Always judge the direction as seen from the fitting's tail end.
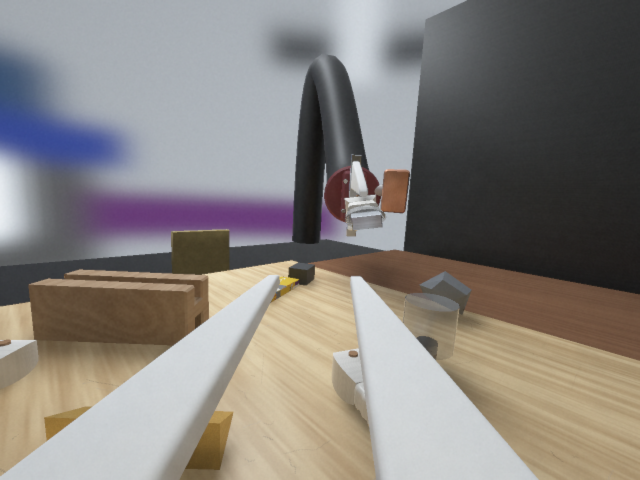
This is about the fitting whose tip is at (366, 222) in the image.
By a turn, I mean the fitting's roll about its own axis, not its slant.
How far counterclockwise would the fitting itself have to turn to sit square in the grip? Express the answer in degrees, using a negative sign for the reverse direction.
10
